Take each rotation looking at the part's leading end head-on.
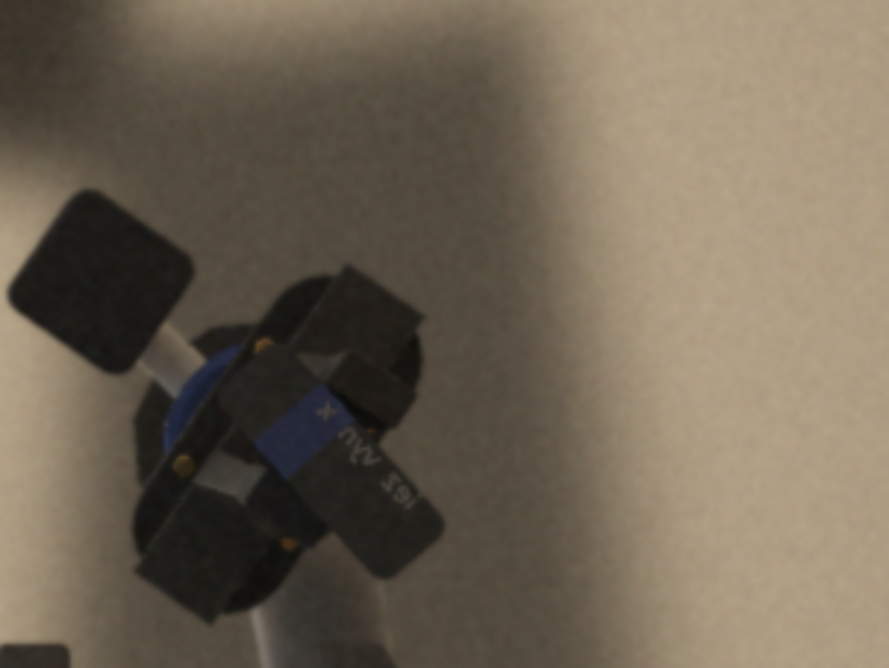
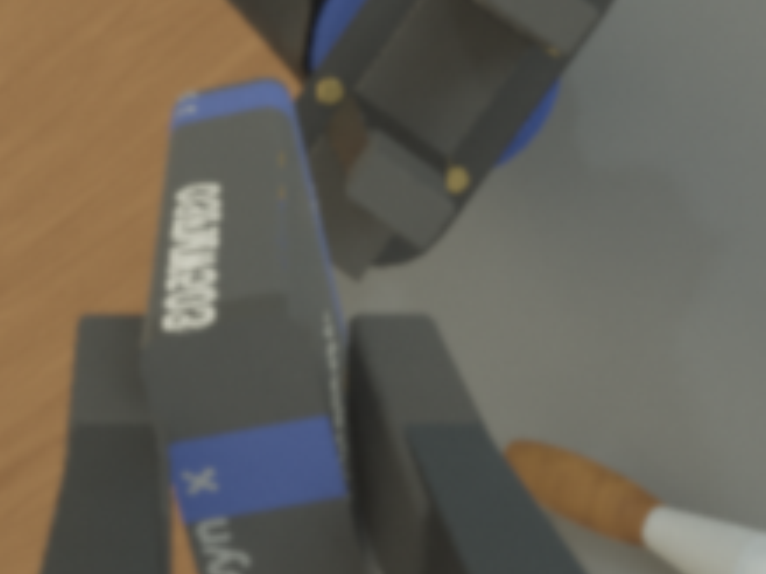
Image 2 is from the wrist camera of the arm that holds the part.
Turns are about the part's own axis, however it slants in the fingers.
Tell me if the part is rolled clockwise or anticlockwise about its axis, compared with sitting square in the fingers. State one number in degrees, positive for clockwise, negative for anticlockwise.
+14

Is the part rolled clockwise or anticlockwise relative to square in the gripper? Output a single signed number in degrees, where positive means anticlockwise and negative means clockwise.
-14

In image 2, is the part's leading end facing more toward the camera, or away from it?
away
